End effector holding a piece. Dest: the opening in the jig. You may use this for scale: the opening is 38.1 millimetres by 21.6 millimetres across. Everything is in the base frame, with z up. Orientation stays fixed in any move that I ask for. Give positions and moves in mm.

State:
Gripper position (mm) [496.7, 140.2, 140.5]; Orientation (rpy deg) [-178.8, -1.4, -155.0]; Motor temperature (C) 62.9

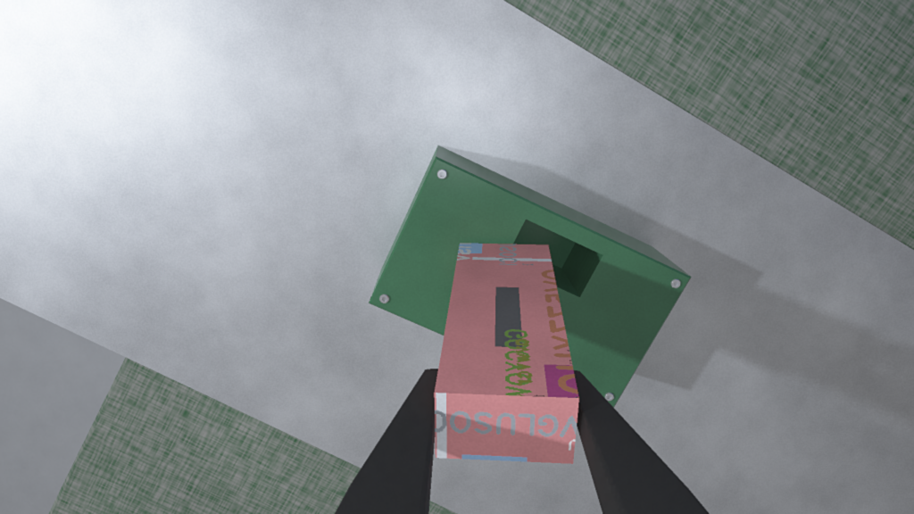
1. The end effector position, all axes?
[496.7, 140.2, 140.5]
